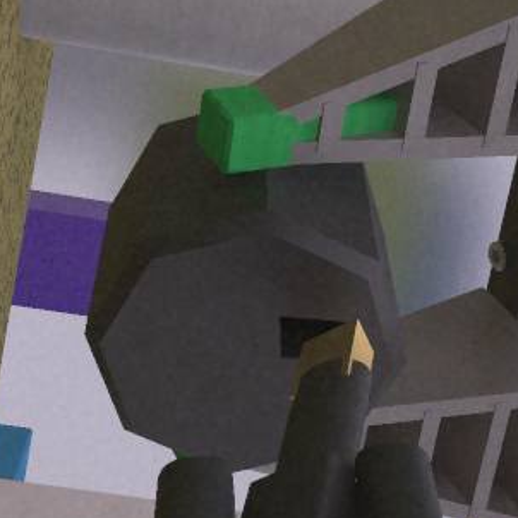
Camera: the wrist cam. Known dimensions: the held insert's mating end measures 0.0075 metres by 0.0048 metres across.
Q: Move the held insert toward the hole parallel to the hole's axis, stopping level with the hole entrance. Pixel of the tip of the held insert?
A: [339, 326]
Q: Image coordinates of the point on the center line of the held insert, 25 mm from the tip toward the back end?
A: [310, 495]
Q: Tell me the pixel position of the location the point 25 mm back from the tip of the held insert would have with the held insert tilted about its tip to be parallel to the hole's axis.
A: [359, 503]
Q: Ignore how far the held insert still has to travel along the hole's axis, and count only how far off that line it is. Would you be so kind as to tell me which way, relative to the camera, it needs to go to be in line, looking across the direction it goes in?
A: Away from the camera
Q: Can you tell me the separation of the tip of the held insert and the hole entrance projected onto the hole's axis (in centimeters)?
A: 0.34 cm
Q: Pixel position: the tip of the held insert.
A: [341, 344]
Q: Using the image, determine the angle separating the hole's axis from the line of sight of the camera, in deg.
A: 37°
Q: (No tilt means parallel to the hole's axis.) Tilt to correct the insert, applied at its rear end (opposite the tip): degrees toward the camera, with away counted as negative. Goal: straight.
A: -3°
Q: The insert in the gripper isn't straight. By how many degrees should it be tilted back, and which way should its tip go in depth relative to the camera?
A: 3°, tip toward the camera
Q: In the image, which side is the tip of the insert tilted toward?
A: Right
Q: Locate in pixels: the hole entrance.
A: [312, 339]
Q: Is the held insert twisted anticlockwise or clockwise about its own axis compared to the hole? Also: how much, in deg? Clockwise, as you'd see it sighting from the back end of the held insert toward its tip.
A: Anticlockwise, 41°
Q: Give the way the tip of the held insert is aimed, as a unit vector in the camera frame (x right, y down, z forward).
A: [0.15, -0.38, 0.91]
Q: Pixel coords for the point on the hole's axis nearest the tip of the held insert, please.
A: [314, 358]
